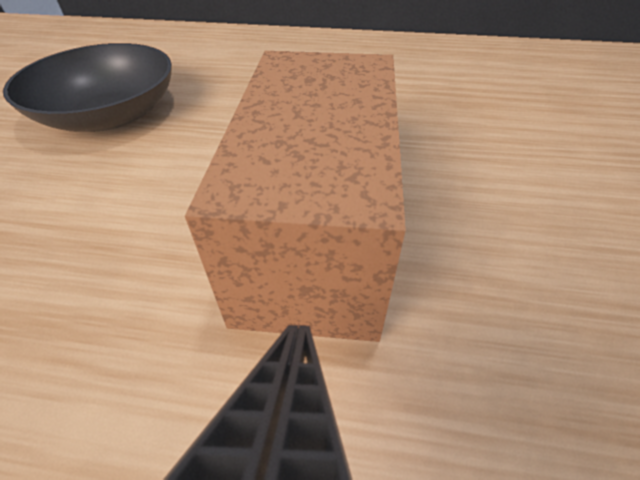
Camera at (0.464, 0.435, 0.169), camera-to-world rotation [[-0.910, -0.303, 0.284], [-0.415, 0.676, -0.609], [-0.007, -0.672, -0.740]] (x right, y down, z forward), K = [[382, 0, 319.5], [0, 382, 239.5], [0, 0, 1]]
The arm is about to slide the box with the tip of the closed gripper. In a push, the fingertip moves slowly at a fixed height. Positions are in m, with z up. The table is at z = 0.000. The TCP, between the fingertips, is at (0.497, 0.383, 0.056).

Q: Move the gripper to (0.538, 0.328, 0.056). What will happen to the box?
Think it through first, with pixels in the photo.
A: The push goes from (298, 335) to (271, 198).
In the photo, it goes mostly up.
The center of mass is at (316, 181). Projected to the push's height, it's at (315, 154).
The push's line passes left of the center of mass.
Pushing up, left of the center of mass, turns it clockwise.
Answer: It slides, and turns clockwise by about 10° (seen from above).

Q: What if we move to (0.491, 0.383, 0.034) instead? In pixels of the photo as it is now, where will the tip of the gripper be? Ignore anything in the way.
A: (316, 371)

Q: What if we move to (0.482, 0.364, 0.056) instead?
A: (362, 304)
